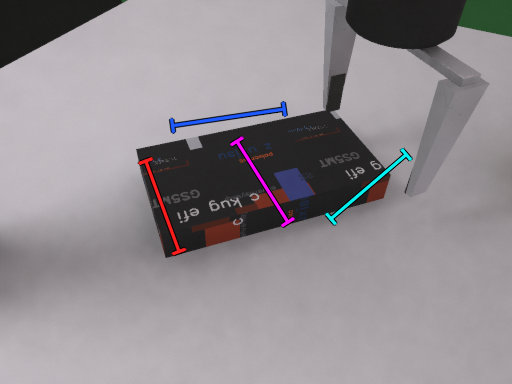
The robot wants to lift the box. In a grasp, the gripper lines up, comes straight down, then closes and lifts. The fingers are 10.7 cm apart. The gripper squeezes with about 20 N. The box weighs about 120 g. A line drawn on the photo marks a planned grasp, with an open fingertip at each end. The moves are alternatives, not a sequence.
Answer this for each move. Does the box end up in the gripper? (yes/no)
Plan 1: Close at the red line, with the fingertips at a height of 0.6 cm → yes
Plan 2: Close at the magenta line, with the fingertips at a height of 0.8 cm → yes
